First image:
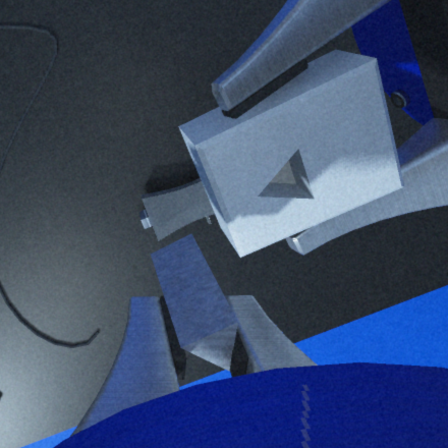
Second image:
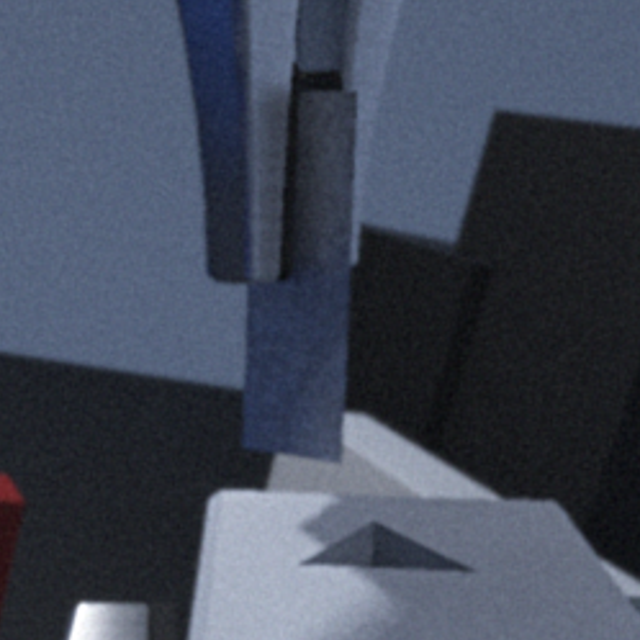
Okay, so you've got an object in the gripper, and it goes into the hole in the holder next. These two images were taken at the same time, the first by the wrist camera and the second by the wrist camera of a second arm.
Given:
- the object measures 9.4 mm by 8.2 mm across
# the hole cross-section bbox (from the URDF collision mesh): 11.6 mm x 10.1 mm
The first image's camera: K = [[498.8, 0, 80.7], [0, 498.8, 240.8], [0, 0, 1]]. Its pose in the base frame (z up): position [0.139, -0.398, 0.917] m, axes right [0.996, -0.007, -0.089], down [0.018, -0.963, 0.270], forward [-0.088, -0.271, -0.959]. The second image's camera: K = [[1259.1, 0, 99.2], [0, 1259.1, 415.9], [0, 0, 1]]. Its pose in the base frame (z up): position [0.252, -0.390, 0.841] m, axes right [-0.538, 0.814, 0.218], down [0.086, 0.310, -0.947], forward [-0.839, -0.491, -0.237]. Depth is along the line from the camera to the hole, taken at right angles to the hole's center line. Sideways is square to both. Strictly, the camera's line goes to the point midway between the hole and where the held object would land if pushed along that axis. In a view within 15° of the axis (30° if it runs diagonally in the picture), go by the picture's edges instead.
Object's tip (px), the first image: (176, 253)
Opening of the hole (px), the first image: (290, 181)
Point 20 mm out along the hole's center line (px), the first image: (340, 224)
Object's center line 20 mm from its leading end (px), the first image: (199, 308)
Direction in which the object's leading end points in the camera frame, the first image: [-0.03, -0.45, 0.89]
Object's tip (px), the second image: (305, 448)
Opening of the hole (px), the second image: (381, 551)
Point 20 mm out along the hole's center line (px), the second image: (396, 256)
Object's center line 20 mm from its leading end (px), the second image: (313, 220)
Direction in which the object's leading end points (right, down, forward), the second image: [0.00, 0.97, 0.24]
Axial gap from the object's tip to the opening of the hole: 0.2 mm
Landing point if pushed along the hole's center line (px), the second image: (305, 450)
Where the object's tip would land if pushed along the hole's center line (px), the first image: (176, 253)
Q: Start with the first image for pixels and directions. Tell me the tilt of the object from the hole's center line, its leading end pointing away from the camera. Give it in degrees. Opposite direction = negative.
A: 0
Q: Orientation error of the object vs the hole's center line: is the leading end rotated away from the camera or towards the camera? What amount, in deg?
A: 0°
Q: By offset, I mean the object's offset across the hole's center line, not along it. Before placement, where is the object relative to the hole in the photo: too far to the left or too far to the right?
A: It's too far to the left.
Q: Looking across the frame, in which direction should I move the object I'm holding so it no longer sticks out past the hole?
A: To the right.
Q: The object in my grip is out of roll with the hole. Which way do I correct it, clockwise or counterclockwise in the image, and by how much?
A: Counterclockwise, by 27°.
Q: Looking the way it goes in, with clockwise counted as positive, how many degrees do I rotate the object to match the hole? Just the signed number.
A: -27
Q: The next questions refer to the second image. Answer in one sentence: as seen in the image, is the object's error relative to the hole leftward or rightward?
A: Its error is leftward.
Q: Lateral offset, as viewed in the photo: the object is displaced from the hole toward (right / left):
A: Left
